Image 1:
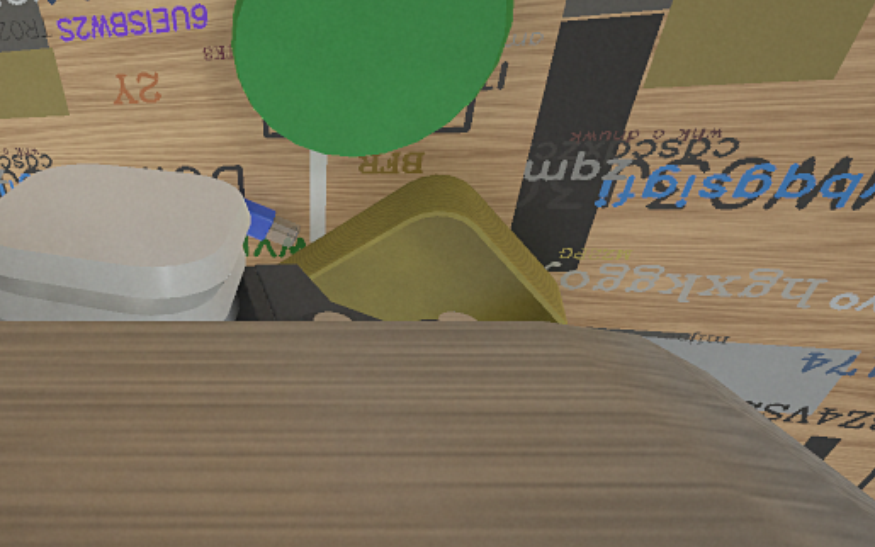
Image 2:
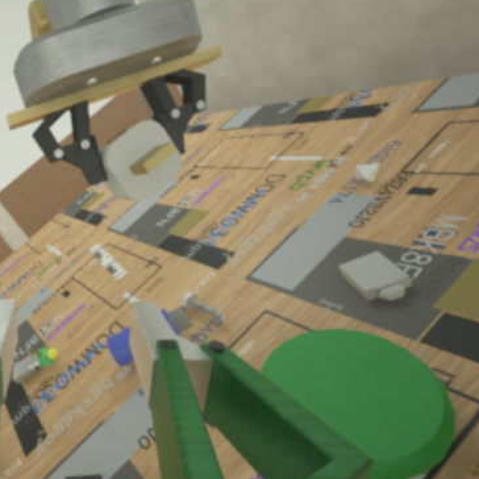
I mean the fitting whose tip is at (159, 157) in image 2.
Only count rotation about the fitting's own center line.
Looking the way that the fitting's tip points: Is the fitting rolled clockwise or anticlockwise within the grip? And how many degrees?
18° clockwise
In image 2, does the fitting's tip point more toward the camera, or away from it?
Toward
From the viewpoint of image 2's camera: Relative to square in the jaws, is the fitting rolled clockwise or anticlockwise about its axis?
Anticlockwise
